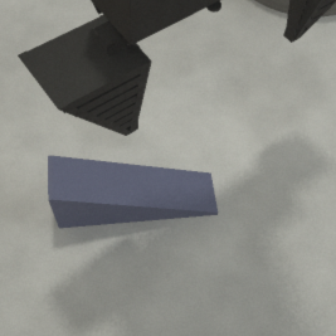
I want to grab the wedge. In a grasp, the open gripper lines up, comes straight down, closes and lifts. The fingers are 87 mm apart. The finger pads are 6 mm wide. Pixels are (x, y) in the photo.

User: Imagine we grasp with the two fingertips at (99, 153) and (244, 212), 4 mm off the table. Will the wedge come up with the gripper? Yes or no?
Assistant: No
